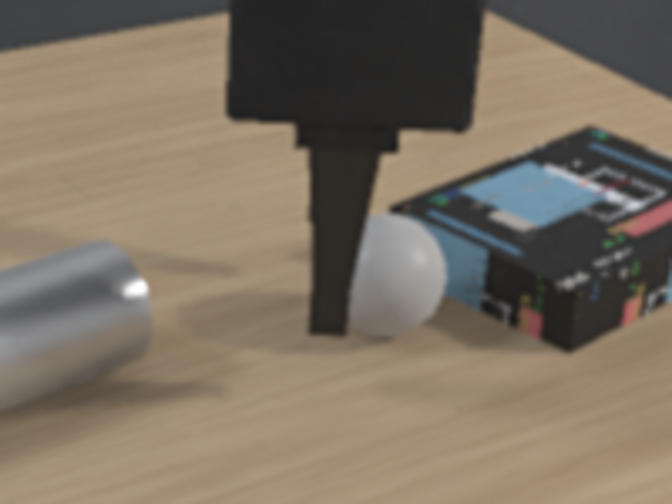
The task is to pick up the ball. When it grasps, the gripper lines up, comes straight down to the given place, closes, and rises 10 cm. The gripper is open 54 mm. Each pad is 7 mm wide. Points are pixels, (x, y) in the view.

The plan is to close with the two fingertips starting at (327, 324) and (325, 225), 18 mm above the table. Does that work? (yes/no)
no
